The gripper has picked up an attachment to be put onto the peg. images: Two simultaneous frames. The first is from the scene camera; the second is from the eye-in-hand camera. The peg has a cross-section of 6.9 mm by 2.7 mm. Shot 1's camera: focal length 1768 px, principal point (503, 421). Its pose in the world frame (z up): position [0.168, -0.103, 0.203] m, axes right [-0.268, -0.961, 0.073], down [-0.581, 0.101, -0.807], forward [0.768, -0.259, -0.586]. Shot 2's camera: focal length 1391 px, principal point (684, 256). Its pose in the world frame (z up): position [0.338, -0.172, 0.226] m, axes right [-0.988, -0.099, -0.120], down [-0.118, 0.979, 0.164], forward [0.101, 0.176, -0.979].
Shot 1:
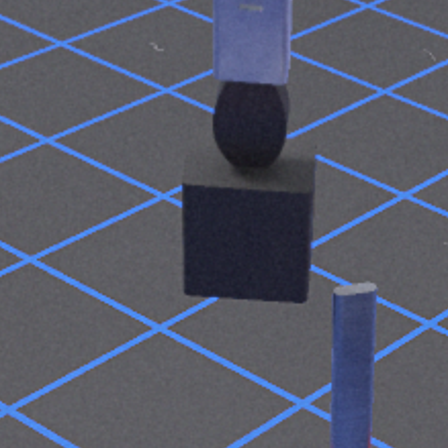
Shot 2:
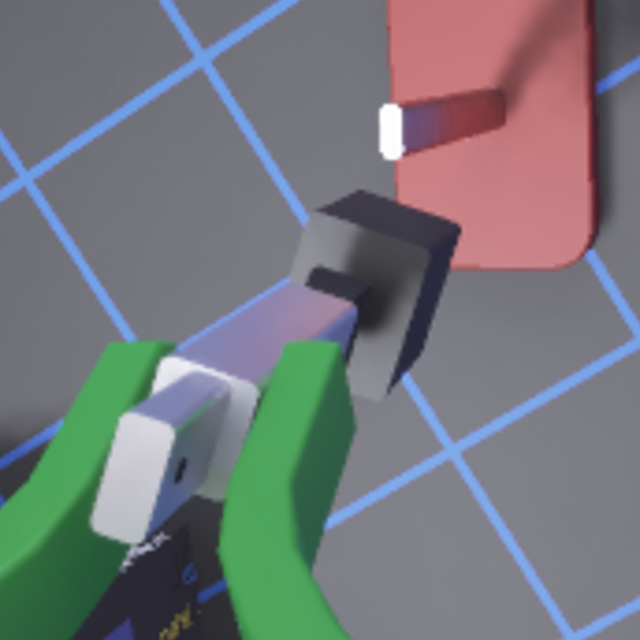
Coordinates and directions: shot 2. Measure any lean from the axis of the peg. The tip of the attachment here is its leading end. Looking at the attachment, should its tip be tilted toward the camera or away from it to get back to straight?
toward
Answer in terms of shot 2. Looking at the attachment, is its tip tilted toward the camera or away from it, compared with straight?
away
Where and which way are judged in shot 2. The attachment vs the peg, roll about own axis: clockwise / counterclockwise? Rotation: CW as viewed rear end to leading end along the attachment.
Clockwise
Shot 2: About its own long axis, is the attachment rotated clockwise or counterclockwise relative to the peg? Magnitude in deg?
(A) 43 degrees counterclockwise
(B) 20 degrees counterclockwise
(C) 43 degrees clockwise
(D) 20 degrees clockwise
D
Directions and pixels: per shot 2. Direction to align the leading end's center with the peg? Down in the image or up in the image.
Up
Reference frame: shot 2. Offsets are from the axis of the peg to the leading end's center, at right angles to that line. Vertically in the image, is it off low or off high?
Low
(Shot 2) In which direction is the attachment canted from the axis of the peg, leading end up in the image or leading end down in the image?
Up
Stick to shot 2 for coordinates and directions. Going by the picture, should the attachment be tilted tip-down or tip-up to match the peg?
tip-down
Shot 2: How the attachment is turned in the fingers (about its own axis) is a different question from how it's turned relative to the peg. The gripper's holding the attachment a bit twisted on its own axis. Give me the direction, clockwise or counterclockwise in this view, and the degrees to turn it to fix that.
Counterclockwise, 19°
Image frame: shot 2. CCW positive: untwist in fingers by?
+19°
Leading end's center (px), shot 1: (248, 272)
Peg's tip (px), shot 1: (355, 288)
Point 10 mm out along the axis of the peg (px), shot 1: (356, 232)
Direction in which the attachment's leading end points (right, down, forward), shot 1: [-0.11, 0.74, 0.66]
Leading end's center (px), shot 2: (388, 274)
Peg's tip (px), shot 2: (391, 132)
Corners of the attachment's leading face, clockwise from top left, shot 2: (355, 187), (464, 224), (419, 360), (313, 324)
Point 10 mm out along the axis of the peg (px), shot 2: (363, 138)
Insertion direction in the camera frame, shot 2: [0.12, -0.16, 0.98]
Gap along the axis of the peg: 6.1 mm
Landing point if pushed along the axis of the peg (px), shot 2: (404, 266)
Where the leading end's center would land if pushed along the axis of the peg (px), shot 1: (249, 307)
